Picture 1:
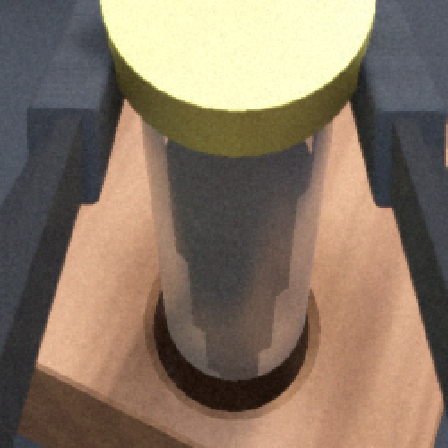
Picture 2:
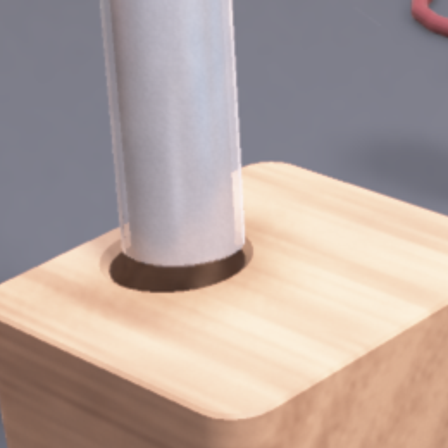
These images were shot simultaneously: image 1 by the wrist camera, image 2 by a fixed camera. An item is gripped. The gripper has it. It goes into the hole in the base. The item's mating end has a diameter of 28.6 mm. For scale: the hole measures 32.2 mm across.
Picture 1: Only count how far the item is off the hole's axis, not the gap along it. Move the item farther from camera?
No

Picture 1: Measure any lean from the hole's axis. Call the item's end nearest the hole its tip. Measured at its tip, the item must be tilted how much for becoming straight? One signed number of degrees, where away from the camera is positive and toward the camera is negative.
-3°

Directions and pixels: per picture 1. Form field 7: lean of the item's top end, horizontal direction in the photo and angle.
Left, 5°

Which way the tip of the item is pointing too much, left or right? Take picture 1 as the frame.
It points too much to the right.

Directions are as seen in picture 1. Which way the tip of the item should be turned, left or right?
It should be turned to the left.
